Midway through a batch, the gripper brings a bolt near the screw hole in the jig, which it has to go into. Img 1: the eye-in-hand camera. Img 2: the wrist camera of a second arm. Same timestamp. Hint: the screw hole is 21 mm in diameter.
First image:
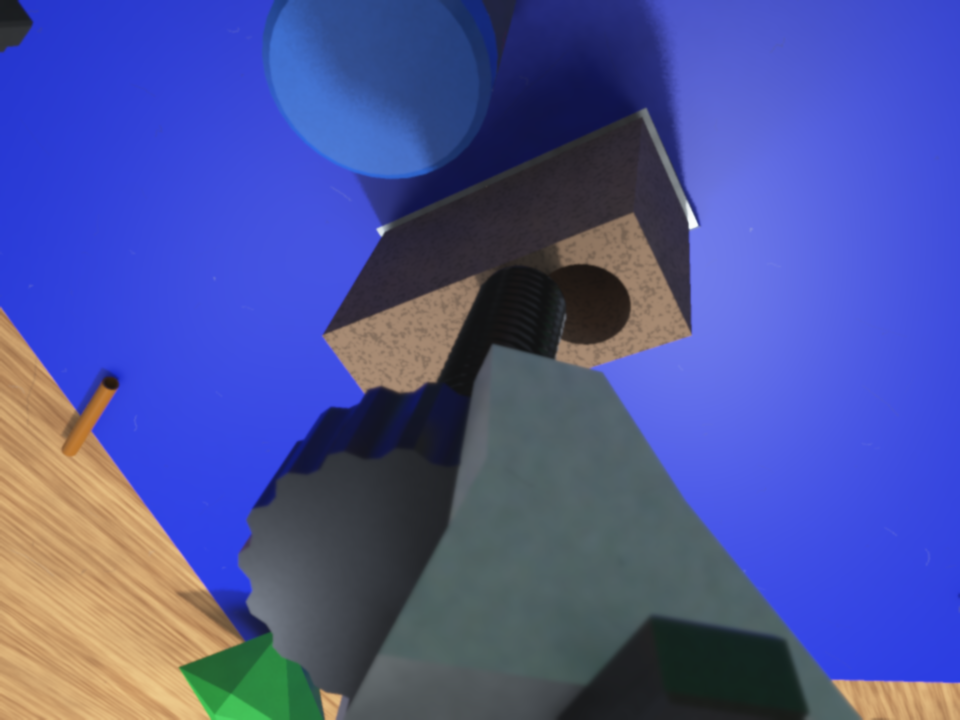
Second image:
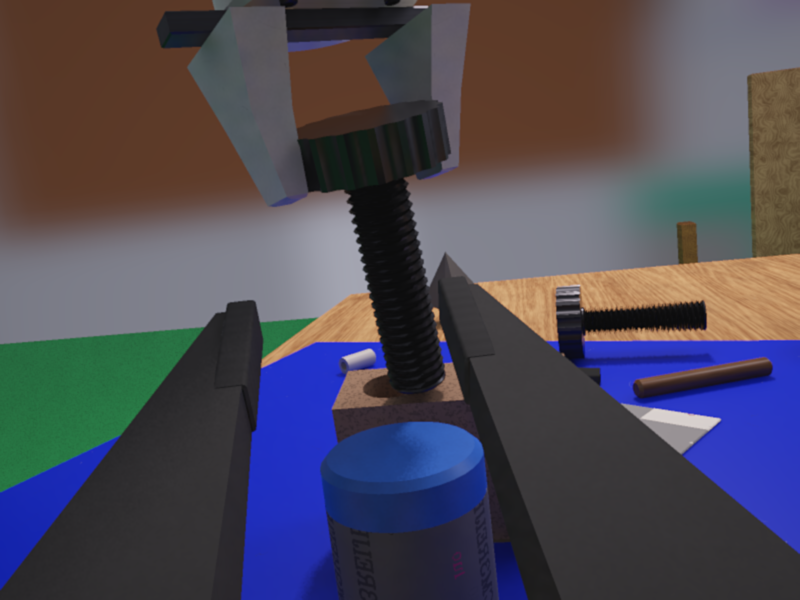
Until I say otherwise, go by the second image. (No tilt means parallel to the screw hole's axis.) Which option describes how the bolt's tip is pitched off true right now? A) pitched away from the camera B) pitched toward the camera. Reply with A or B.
A
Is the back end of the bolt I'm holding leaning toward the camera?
Yes.
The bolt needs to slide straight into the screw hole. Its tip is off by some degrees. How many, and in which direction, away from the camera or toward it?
6 degrees, away from the camera.
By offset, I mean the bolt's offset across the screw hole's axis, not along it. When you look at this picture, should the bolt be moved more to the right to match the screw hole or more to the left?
left
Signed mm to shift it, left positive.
9.5 mm
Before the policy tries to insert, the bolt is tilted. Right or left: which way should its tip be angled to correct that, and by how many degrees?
Left, 4 degrees
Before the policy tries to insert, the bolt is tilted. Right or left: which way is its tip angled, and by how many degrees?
Right, 4 degrees
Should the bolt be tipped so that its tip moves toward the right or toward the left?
Its tip should move toward the left.
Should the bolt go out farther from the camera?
Yes
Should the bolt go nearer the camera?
No
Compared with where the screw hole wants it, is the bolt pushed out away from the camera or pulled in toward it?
Pulled in
